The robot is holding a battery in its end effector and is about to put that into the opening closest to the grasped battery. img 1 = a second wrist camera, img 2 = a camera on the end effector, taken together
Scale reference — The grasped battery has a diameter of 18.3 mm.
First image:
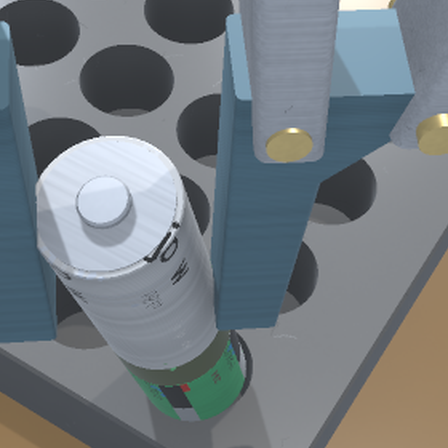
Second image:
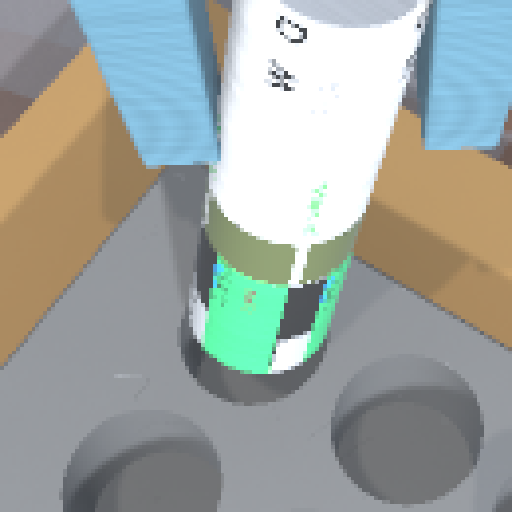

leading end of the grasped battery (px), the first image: (194, 370)
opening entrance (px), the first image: (197, 365)
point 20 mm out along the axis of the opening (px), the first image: (200, 309)
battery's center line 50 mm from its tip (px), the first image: (133, 256)
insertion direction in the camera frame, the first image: [-0.05, 0.47, 0.88]
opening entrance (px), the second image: (254, 332)
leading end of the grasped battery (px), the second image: (259, 312)
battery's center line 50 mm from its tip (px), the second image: (317, 64)
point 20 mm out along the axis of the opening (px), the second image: (241, 273)
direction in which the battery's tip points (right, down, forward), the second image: [-0.22, 0.59, 0.78]
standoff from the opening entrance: 2.1 mm
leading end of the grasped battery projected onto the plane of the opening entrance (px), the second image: (260, 317)
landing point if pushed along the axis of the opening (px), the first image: (193, 376)

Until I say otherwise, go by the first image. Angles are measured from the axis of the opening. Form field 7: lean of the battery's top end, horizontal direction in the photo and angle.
Left, 9.7°

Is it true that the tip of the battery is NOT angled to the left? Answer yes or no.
yes

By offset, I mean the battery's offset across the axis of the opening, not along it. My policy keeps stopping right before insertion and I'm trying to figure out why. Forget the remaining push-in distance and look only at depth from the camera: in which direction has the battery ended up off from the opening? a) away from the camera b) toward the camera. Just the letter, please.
b

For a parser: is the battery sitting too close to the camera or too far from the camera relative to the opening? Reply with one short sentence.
It is too close to the camera.

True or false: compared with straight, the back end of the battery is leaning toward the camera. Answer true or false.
true

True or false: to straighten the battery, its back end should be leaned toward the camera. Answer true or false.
false
